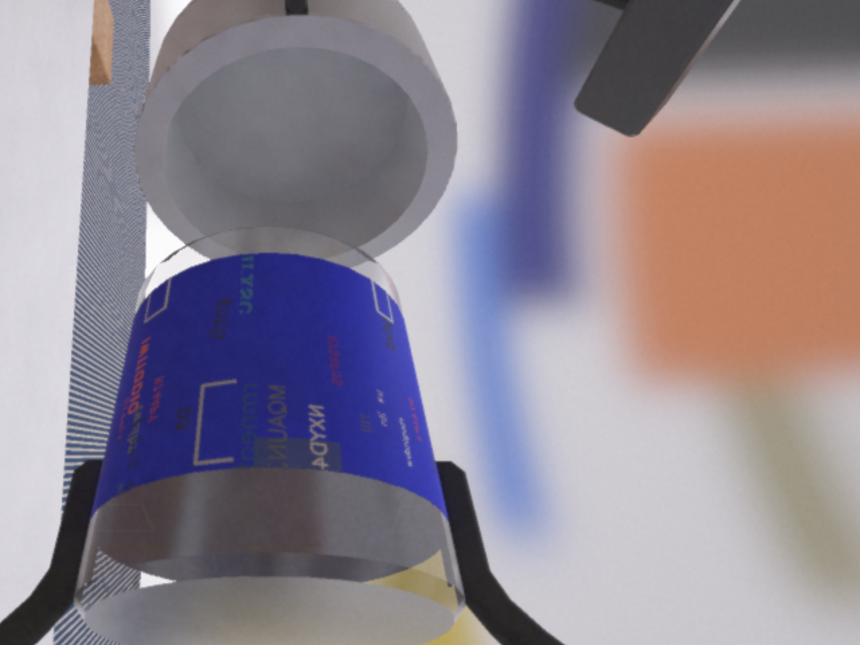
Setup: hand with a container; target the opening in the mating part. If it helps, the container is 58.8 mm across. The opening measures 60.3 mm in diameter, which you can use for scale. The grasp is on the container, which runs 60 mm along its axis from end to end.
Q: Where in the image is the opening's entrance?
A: [294, 172]
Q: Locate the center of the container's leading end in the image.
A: [268, 314]
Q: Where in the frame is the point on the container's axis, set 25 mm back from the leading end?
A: [268, 415]
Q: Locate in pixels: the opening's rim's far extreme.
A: [294, 262]
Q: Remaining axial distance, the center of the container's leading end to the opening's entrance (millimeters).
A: 23.7 mm
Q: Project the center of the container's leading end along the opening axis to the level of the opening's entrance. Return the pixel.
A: [268, 241]
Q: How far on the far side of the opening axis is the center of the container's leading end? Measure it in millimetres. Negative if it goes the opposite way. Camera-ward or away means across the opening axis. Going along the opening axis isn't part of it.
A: 22.2
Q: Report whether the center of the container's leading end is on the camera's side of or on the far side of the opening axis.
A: far side
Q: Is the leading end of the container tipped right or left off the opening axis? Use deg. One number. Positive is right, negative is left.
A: 0
